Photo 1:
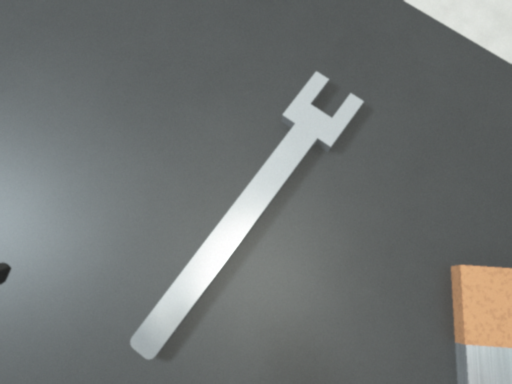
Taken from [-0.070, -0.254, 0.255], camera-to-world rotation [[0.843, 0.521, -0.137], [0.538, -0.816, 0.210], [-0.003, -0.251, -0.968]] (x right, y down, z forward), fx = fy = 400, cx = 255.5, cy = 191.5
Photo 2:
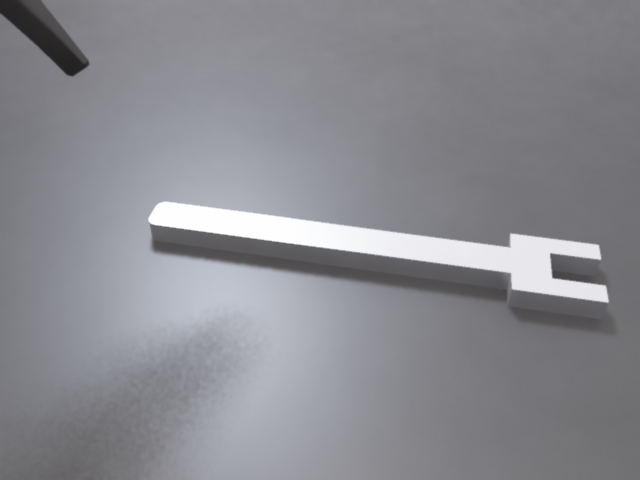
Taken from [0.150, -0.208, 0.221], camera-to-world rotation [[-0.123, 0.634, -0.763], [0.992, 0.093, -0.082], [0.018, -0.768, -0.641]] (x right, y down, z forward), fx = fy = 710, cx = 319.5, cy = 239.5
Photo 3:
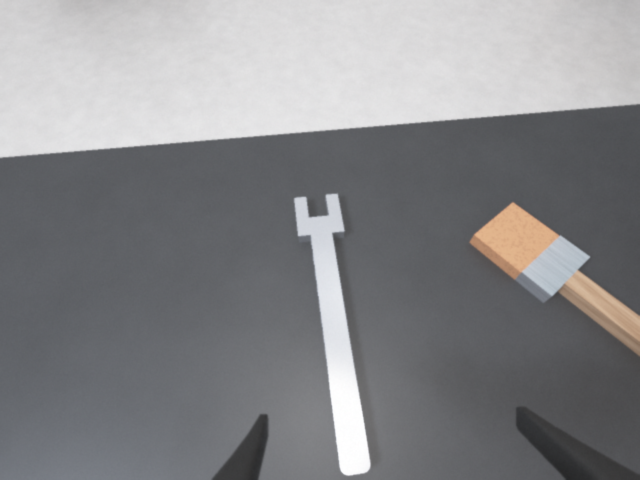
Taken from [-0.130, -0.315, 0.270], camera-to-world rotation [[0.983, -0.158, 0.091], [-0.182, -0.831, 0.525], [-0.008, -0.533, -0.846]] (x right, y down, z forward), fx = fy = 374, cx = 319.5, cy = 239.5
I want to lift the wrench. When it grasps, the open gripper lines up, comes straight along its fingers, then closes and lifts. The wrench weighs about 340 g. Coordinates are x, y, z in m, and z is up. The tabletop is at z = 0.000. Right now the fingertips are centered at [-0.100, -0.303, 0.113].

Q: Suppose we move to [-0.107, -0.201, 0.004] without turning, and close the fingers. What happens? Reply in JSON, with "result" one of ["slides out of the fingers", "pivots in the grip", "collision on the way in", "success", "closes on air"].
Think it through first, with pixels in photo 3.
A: Open fingertips: [263, 297] and [385, 294]
Their height above the table: 0.004 m
Way in: clear.
The fingers overlap it by 0.011 m from their tips.
Width at the pads: 0.018 m
Once gripped, the pads press on it about 5° from head-on.
Weight: about 340 g
Center of mass: [330, 297]
The pads can hold that.
Answer: {"result": "success"}
